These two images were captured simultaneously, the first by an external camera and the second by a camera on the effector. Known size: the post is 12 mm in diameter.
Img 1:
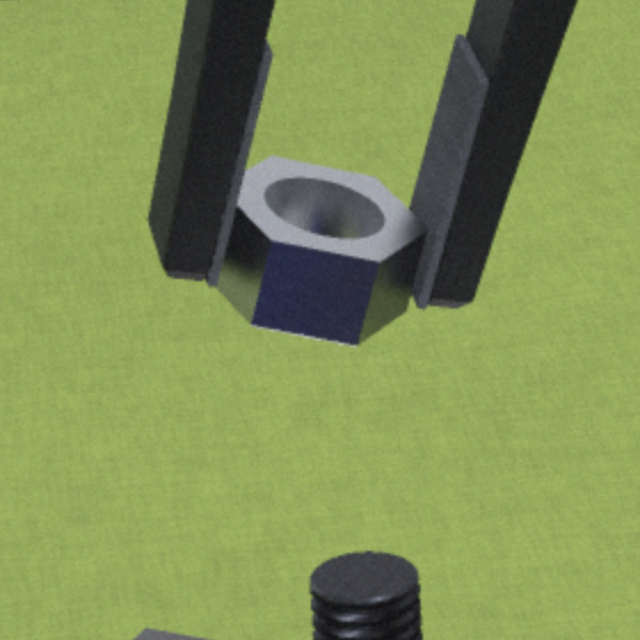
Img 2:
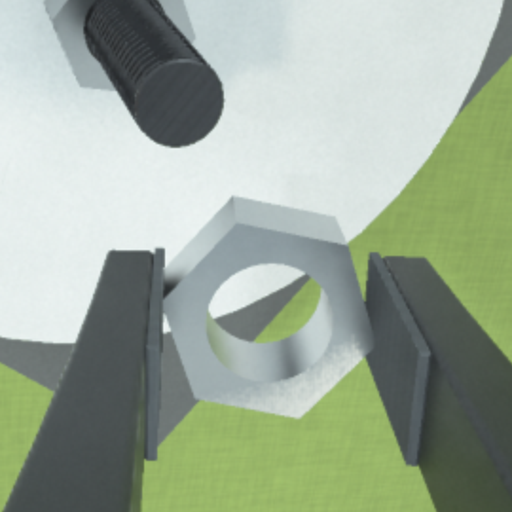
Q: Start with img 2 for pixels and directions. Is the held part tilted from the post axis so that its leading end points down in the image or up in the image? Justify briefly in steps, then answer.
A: Leading end at (262, 289)
10 mm back along its center line: (269, 323)
If it were straight, that would be at (293, 336)
The difference has a component of 14.0 px up in the image
At about 8.45 px/mm, that's 14.0 / 8.45 = 1.7 mm
Its back end leans asin(1.7 / 10) = 10° that way, so its leading end points down in the image
So: down

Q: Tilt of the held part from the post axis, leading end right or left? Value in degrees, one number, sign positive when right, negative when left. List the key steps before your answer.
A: Leading end at (262, 289)
10 mm back along its center line: (269, 323)
If it were straight, that would be at (293, 336)
The difference has a component of 23.5 px left
At about 9.52 px/mm, that's 23.5 / 9.52 = 2.5 mm
Its back end leans asin(2.5 / 10) = 14° that way, so its leading end points right
So: 14

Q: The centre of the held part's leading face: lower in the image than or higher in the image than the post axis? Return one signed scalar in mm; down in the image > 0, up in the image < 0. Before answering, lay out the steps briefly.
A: Leading end at (262, 289), post at (180, 105)
Gap along the axis ≈ 28.0 mm
Pushed straight on, it lands at (196, 185)
Its miss has a component of 81.8 px down in the image
Scale that way ≈ 7.38 px/mm
Offset = 81.8 / 7.38 = 11.1 mm
So: 11.1
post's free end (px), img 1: (364, 574)
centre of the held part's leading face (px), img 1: (302, 293)
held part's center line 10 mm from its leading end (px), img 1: (324, 209)
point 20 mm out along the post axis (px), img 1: (353, 401)
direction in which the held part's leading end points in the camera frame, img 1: [-0.25, 0.84, 0.49]
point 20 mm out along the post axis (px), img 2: (225, 167)
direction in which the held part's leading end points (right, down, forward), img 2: [0.00, -0.38, 0.93]
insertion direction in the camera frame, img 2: [-0.25, -0.51, 0.82]
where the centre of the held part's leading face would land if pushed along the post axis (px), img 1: (318, 533)
